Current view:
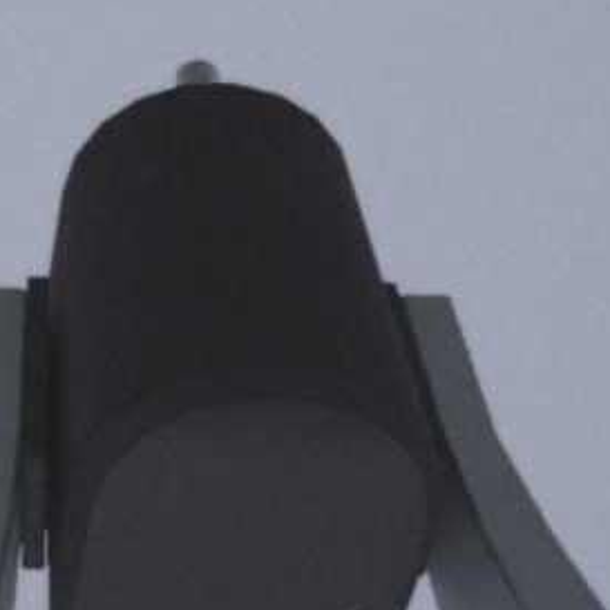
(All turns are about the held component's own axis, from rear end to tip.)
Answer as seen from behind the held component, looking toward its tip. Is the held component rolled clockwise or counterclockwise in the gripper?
clockwise
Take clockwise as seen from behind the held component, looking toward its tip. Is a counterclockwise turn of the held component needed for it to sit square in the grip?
yes
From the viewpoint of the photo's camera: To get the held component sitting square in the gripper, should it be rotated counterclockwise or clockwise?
counterclockwise
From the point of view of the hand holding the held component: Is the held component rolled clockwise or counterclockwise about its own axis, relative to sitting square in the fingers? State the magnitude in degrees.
clockwise, 6 deg
